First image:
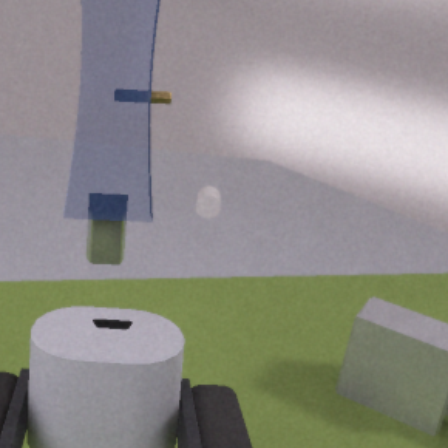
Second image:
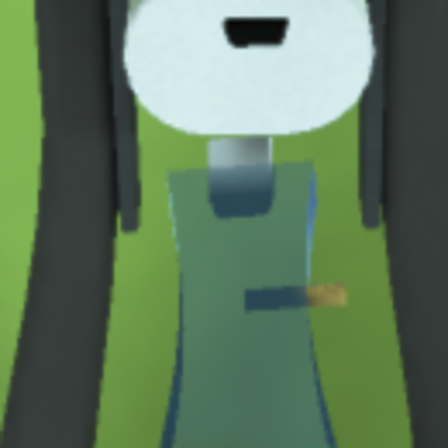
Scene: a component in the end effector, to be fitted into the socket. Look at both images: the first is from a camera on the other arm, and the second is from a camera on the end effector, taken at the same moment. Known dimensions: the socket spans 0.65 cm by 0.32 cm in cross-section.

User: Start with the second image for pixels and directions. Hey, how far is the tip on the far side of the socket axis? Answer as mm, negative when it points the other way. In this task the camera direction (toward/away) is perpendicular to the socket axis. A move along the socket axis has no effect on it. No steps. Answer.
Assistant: 6
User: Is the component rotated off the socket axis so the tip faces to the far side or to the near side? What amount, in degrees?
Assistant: 0 degrees
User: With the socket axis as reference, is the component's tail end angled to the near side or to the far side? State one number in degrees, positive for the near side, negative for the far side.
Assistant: 0
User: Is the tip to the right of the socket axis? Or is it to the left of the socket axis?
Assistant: left
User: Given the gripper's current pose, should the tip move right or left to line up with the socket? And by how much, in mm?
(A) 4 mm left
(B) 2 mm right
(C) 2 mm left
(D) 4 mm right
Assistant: B
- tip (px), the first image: [105, 261]
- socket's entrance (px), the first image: [112, 324]
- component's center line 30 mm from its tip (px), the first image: [116, 60]
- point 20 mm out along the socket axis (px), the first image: [119, 204]
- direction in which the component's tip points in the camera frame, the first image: [-0.06, 0.98, 0.19]
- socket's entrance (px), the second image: [255, 32]
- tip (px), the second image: [240, 148]
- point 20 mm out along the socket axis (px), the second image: [260, 130]
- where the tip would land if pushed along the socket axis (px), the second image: [239, 85]
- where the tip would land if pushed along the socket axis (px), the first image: [100, 340]
